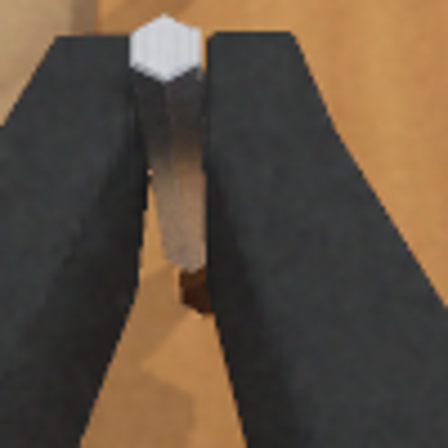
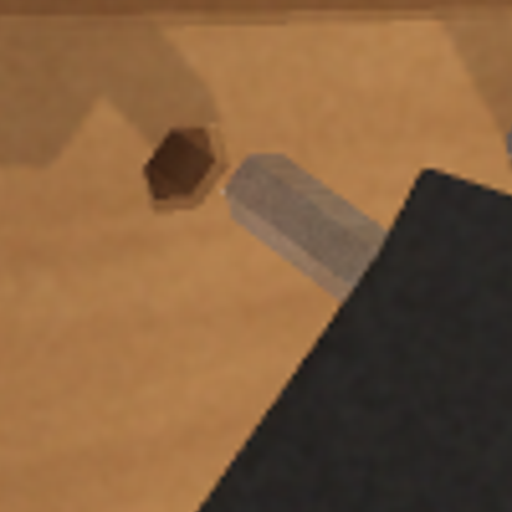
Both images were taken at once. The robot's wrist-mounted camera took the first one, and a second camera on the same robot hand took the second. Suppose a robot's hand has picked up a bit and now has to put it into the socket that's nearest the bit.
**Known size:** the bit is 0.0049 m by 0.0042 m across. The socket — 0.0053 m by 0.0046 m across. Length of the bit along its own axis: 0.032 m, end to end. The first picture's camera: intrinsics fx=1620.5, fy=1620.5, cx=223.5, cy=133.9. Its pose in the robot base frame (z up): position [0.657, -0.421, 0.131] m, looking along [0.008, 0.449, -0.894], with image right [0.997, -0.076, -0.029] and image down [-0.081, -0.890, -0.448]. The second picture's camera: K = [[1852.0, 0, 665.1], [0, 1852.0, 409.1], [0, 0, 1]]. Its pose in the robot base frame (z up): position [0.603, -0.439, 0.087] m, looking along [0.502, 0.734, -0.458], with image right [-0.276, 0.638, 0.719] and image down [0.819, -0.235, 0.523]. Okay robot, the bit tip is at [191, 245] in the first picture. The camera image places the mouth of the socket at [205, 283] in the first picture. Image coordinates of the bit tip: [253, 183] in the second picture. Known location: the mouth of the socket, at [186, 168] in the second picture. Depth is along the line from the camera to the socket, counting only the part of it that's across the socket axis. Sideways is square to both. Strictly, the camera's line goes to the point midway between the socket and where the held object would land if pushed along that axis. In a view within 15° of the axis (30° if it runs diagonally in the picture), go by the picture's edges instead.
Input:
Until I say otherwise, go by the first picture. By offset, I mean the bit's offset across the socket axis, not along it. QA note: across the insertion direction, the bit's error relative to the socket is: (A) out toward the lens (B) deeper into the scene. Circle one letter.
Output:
B

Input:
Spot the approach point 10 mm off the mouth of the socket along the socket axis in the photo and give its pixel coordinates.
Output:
[200, 235]

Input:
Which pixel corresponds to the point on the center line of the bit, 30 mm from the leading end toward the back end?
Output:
[166, 62]

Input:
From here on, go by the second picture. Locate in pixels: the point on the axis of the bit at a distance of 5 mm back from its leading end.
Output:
[306, 223]

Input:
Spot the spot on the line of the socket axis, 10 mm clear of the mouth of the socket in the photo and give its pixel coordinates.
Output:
[290, 248]

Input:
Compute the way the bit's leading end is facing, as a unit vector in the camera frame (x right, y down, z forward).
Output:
[-0.72, -0.52, 0.46]

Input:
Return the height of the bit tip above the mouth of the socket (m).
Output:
0.0041 m

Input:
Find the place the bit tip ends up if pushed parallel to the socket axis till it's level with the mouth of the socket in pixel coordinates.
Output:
[211, 151]

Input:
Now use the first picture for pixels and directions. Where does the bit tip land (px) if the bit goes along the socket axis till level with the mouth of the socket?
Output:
[193, 264]

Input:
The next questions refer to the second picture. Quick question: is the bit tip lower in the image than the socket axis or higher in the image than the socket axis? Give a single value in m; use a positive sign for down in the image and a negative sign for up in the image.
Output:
-0.0017

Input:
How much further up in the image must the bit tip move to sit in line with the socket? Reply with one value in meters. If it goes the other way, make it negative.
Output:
-0.0017
